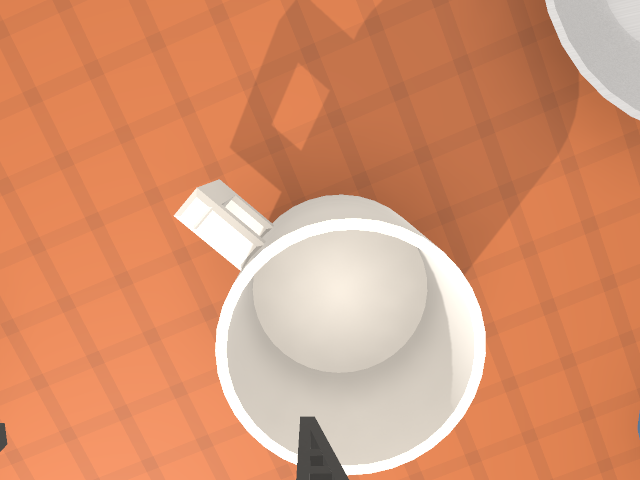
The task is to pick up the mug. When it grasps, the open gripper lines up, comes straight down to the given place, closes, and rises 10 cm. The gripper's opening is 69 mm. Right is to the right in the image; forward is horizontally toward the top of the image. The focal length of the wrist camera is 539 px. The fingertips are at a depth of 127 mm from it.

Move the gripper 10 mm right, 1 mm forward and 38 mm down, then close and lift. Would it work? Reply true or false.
false

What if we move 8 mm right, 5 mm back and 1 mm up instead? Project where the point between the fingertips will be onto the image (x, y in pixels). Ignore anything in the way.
(187, 453)

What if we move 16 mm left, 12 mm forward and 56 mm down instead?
(154, 310)

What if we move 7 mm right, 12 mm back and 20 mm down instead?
(203, 434)

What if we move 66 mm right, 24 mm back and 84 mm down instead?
(384, 375)

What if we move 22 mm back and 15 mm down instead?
(173, 476)

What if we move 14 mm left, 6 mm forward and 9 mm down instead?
(104, 390)

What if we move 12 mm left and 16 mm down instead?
(123, 399)

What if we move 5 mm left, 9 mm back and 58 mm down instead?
(189, 366)
